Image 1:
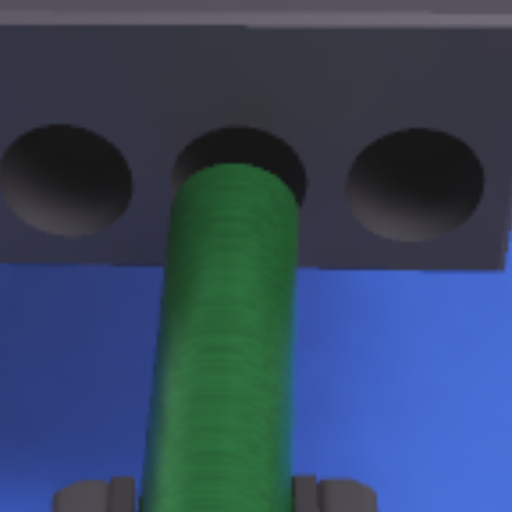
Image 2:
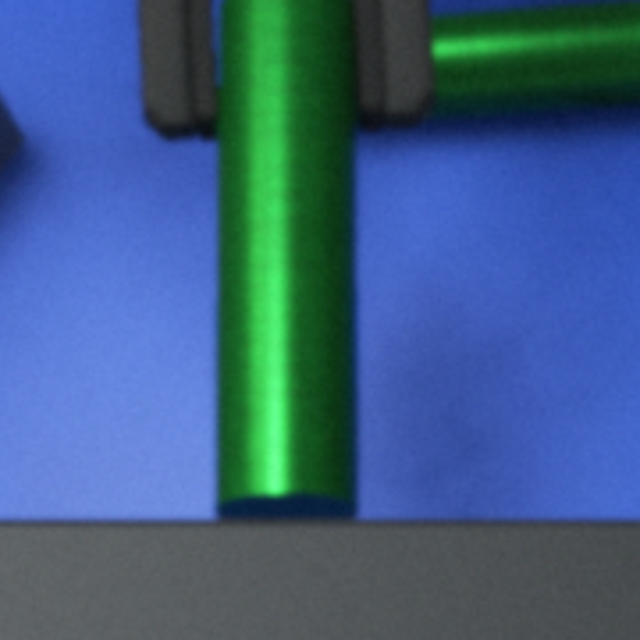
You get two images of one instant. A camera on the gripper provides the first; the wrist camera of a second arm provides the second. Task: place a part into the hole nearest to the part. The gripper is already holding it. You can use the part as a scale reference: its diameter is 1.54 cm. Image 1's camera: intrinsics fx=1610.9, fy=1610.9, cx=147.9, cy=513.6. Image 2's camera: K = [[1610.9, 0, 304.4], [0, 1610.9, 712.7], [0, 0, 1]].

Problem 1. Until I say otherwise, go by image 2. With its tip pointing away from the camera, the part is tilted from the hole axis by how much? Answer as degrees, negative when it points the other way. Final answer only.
0.0
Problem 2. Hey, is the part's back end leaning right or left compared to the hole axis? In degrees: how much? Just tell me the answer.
0.0°
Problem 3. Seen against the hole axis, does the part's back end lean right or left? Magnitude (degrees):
0.0°
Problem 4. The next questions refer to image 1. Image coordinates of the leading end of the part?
[234, 217]
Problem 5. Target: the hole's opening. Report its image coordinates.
[238, 184]
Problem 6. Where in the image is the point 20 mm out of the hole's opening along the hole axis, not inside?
[232, 289]
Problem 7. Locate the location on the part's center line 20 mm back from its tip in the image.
[226, 327]
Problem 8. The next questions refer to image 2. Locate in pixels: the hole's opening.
[283, 574]
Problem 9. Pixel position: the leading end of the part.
[286, 513]
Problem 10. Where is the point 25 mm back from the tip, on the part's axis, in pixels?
[287, 289]
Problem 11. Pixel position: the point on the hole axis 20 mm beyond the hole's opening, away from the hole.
[284, 392]
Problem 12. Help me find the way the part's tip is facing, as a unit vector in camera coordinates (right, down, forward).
[0.00, 0.99, -0.15]
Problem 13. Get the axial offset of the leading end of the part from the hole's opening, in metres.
0.007 m
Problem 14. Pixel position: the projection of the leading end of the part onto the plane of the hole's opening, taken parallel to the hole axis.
[286, 574]
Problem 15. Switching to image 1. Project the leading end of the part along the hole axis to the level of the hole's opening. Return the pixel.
[236, 183]
